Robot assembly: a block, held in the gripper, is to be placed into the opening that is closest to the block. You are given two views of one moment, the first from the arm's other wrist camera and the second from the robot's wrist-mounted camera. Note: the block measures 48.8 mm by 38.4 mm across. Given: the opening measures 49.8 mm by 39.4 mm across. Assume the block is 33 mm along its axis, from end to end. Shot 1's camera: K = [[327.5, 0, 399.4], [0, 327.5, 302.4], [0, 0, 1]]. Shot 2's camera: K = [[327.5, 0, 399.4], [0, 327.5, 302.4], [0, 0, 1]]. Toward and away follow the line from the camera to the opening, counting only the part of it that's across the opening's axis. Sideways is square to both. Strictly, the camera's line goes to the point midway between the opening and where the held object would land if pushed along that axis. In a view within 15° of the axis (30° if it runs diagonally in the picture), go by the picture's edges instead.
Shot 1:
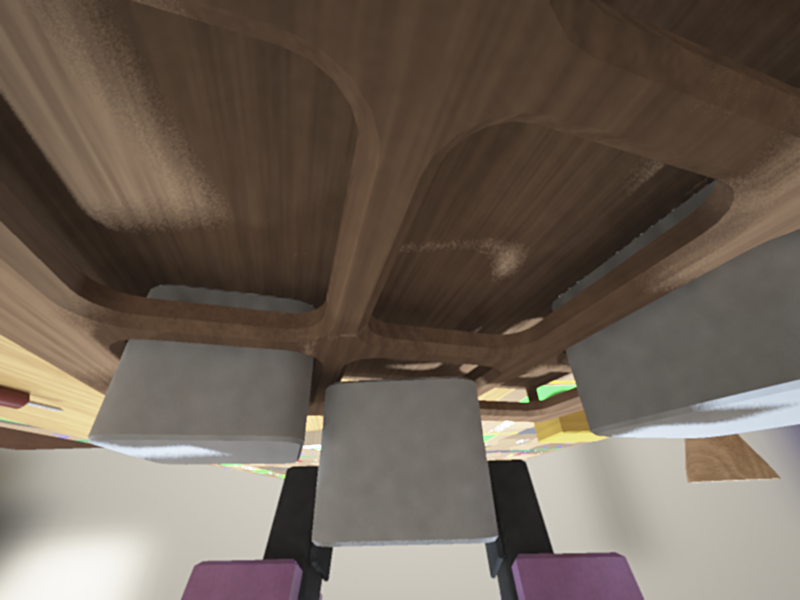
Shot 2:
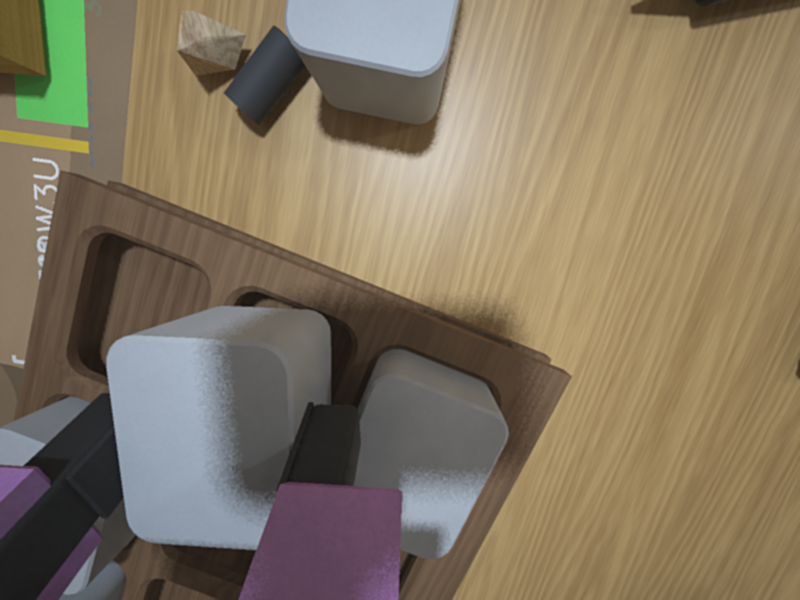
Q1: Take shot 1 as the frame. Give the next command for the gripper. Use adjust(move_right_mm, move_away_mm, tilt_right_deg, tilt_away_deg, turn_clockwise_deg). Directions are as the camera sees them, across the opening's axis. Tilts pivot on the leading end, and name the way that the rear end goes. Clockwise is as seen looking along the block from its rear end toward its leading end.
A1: adjust(0.2, 0.1, 0, 0, 20)
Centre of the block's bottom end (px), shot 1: (403, 402)
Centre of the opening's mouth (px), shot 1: (404, 392)
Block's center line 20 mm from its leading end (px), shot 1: (406, 477)
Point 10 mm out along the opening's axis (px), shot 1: (405, 426)
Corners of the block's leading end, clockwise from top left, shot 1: (324, 381), (475, 375), (457, 417), (356, 420)
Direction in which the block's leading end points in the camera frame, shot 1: [-0.02, -0.86, 0.51]
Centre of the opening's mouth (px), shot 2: (273, 380)
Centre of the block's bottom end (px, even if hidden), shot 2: (269, 385)
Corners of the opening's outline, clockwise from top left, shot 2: (236, 284), (358, 333), (306, 467), (194, 424)
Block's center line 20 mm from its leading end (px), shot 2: (234, 419)
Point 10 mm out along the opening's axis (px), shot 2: (258, 394)
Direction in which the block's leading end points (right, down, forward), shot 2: [0.04, -0.18, 0.98]
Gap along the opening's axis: 3.2 mm
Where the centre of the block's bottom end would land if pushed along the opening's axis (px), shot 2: (273, 380)
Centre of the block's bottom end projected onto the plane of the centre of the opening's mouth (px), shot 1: (403, 392)
